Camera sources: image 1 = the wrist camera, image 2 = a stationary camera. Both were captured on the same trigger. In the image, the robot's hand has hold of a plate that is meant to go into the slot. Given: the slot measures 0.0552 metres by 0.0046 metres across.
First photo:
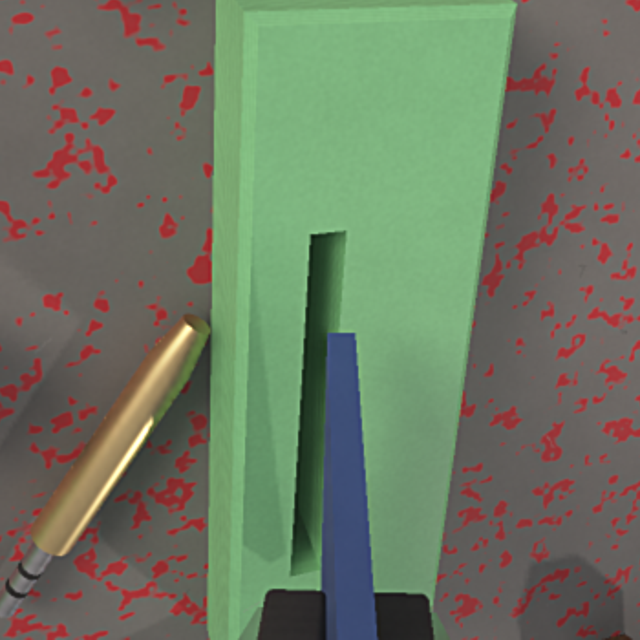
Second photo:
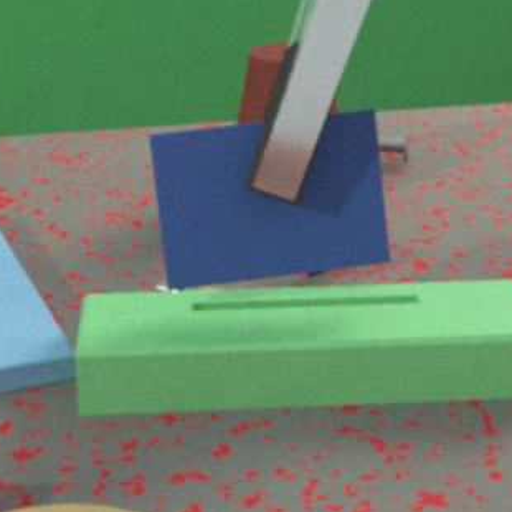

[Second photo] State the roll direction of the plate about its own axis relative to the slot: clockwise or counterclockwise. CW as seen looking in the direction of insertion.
counterclockwise
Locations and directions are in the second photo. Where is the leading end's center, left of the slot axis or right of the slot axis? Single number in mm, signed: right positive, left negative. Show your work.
Leading end at [279, 275], slot at [305, 302]
Gap along the axis ≈ 7.7 mm
Pushed straight in, it lands at [279, 304]
Its miss has a component of 26.2 px left
Scale that way ≈ 4.12 px/mm
Offset = 26.2 / 4.12 = 6.4 mm
Answer: -6.4
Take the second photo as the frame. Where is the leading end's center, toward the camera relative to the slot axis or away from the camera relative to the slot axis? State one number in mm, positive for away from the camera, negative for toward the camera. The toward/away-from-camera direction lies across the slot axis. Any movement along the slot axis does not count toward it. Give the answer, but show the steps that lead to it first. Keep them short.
The second photo: leading end at [279, 275], slot at [305, 302]
The first photo: leading end at [335, 497], slot at [316, 417]
Let g be the gap along the axis, d the offset away from the second photo's camera, and s the offset to the right in the second photo
s ≈ -6.4 mm
In the second photo it looks 6.5 mm out along the axis: 0.91 g + 0.42 d = 6.5
In the first photo it looks -1.8 mm across the axis (right is positive): -0.9 d + 0.44 s = -1.8
Solving: g = 7.7 mm, d = -1.1 mm
Answer: -1.1
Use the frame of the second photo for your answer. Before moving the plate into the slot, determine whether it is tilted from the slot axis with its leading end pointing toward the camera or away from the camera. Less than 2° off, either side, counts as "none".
toward
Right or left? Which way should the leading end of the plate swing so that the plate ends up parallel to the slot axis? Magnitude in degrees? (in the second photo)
6° left
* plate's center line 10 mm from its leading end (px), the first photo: [337, 568]
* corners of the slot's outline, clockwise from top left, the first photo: [310, 234], [346, 230], [321, 569], [289, 576]
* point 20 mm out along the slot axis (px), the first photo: [367, 535]
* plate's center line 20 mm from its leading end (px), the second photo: [270, 193]
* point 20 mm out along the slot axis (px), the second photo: [306, 226]
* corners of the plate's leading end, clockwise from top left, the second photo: [167, 289], [388, 261], [390, 262], [168, 290]
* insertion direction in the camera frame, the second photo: [0.01, 0.93, 0.38]
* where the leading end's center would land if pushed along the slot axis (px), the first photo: [317, 455]
